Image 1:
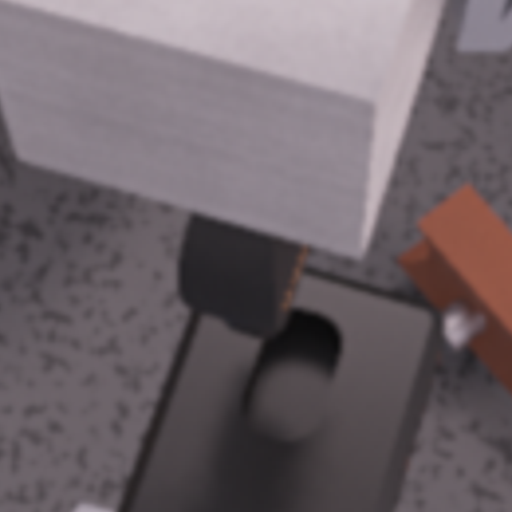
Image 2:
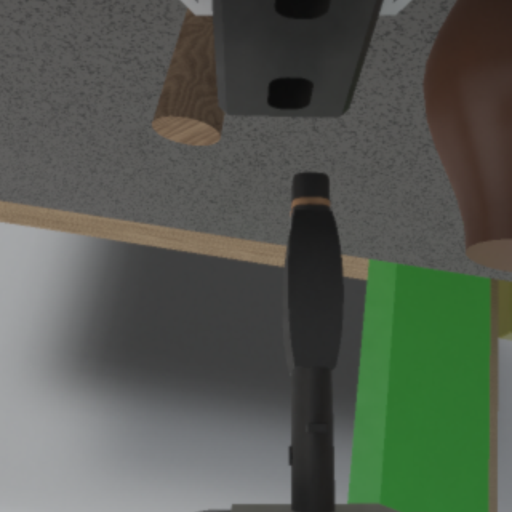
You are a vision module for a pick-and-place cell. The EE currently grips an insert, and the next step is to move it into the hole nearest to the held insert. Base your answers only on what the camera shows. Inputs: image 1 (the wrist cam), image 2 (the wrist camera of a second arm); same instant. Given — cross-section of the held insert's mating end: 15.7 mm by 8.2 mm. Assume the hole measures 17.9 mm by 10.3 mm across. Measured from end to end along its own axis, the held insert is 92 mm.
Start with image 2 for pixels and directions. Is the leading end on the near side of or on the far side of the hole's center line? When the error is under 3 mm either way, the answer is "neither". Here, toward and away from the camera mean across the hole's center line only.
Far side
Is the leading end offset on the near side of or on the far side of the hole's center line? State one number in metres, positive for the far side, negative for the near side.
+0.004
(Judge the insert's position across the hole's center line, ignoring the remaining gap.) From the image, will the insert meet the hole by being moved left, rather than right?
Yes
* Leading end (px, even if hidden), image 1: (265, 278)
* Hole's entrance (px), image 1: (292, 372)
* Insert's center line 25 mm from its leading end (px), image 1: (263, 192)
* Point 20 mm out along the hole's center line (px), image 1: (293, 318)
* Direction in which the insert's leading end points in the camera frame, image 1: [0.02, 0.45, 0.89]
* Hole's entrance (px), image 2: (289, 94)
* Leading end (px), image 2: (309, 183)
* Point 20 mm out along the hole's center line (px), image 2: (289, 175)
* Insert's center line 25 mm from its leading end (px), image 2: (310, 297)
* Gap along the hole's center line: 0.020 m
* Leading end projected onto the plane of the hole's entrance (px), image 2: (308, 101)
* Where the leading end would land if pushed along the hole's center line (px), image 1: (267, 336)
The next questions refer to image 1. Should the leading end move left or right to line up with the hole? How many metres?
0.003 m right
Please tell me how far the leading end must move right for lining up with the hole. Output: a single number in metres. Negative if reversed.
+0.003
